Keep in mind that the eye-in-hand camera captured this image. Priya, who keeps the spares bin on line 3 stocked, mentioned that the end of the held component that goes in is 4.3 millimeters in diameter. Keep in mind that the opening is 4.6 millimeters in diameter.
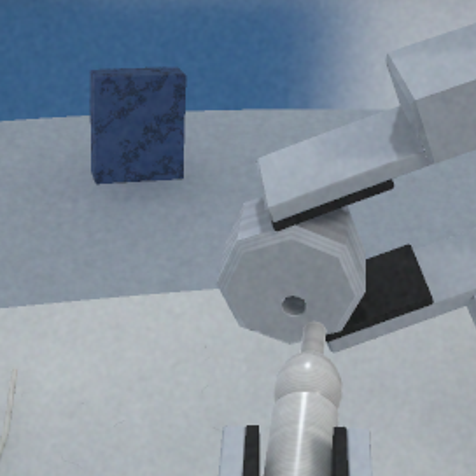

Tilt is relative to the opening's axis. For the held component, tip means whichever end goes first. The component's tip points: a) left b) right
b
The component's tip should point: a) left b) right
a
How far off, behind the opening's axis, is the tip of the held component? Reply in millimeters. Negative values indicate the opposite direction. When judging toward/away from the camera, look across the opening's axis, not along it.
+0.9
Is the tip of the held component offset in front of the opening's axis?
no
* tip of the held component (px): (314, 330)
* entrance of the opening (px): (293, 306)
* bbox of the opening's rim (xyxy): [281, 296, 305, 315]
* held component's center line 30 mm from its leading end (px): (302, 441)
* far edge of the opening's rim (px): (293, 315)
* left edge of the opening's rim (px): (281, 305)
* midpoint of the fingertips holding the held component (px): (295, 468)
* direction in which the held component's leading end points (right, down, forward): [0.06, -0.67, 0.74]
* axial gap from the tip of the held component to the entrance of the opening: 5.7 mm
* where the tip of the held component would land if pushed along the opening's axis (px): (315, 311)
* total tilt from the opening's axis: 2°
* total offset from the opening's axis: 4.5 mm
